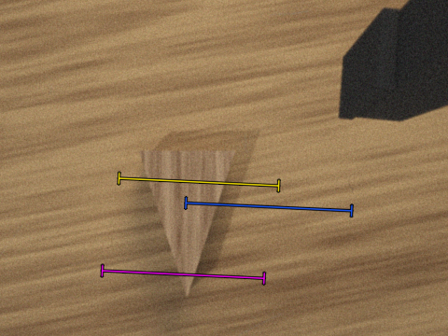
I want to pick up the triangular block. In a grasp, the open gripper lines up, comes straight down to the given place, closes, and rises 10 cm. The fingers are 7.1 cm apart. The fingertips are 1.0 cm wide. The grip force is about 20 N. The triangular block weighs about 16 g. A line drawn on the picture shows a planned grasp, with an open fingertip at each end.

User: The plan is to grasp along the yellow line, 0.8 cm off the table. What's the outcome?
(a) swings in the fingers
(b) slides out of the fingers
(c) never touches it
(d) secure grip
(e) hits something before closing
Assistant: d
